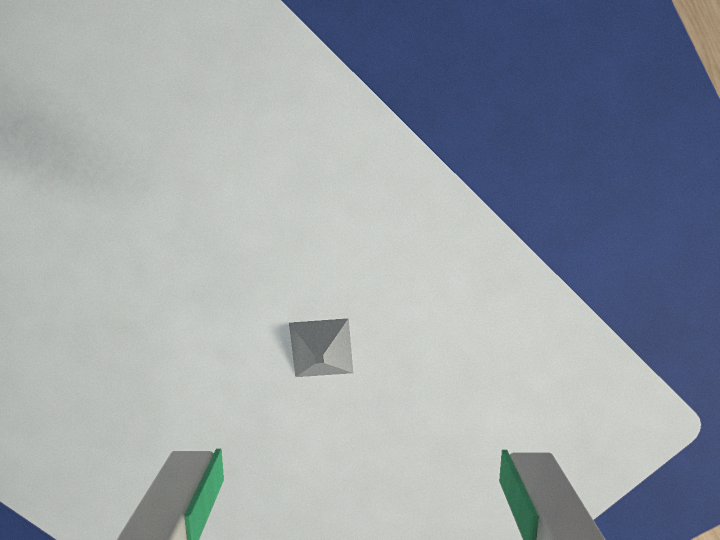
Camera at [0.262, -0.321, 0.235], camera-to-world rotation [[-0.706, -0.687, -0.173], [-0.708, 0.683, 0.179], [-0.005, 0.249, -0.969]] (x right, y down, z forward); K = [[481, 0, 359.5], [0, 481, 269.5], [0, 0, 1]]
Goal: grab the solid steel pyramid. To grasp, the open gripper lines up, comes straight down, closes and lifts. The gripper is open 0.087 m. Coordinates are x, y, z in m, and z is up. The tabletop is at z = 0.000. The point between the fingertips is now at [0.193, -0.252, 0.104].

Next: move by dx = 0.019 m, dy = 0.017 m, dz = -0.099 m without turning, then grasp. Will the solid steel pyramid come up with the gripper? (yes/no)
no

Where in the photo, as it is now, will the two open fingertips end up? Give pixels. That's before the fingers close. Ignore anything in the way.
[227, 337] and [396, 338]

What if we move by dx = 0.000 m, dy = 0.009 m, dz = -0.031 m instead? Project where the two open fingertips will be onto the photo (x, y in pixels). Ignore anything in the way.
[230, 426] and [459, 427]

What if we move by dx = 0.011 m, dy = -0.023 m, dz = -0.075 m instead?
[284, 313] and [476, 313]

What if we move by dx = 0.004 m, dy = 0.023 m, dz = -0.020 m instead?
[188, 458] and [429, 459]

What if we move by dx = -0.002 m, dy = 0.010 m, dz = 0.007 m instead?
[199, 504] and [485, 506]

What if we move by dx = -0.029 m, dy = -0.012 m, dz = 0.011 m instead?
[314, 523] and [606, 524]

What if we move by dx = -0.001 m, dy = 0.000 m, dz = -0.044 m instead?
[255, 394] and [470, 395]

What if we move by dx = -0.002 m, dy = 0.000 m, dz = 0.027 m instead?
[200, 534] and [533, 536]

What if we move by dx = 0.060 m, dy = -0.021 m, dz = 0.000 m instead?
[112, 288] and [417, 289]
